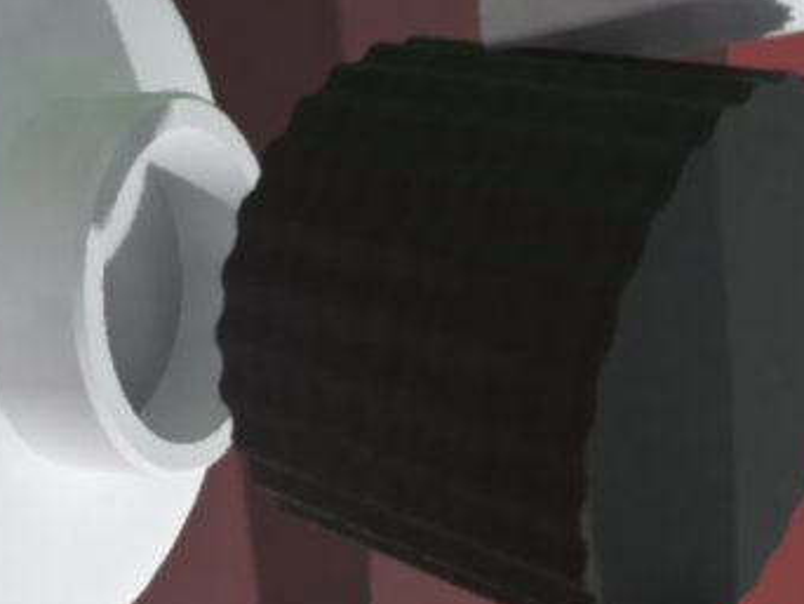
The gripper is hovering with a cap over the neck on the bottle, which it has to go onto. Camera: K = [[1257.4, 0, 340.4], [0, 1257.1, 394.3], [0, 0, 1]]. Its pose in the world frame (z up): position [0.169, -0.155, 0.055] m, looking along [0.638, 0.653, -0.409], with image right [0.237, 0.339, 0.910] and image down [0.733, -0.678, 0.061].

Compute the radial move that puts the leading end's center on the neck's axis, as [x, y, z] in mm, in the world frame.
[1.3, 1.2, 0.0]

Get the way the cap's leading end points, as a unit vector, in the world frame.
[0.04, 0.32, -0.95]

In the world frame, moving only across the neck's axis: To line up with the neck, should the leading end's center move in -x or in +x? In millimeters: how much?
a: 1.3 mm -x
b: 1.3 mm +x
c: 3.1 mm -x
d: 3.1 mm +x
b

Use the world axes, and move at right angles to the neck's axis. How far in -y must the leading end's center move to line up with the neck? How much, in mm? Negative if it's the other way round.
-1.2

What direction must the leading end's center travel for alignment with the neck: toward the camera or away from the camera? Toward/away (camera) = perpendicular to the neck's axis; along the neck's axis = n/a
away

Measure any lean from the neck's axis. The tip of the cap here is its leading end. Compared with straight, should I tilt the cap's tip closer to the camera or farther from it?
Closer to the camera.

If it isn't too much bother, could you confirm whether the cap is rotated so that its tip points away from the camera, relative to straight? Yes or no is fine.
Yes

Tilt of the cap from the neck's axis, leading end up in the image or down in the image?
up
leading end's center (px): (397, 291)
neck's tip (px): (194, 287)
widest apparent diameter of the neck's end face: 371 px
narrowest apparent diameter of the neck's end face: 194 px
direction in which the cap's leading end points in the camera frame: [-0.74, -0.25, 0.62]
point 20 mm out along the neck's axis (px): (396, 294)
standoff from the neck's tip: 20.7 mm
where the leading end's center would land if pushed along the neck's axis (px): (184, 285)
